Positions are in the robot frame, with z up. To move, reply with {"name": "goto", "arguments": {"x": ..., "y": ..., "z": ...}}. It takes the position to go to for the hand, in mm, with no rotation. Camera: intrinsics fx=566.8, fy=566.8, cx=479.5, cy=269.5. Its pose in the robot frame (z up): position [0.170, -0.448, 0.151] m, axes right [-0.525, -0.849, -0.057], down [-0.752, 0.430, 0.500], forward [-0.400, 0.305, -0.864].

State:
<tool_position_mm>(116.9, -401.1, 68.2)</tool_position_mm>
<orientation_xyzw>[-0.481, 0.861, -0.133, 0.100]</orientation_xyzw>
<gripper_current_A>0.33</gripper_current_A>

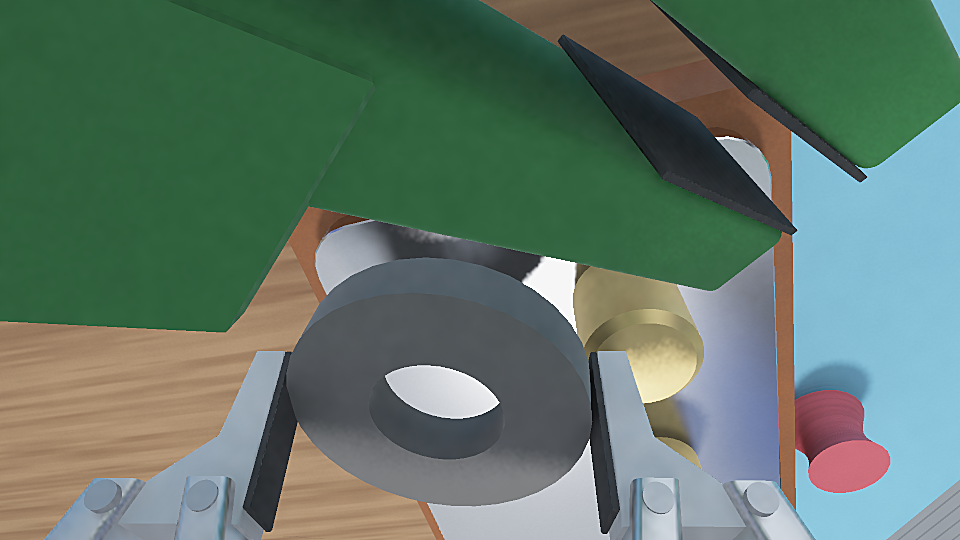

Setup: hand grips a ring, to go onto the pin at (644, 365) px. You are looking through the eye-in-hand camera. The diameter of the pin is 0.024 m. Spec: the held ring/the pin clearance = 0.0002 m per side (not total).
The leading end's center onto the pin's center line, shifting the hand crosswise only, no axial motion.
{"name": "goto", "arguments": {"x": 96.4, "y": -433.8, "z": 68.2}}
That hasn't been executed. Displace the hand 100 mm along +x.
{"name": "goto", "arguments": {"x": 216.9, "y": -401.1, "z": 68.2}}
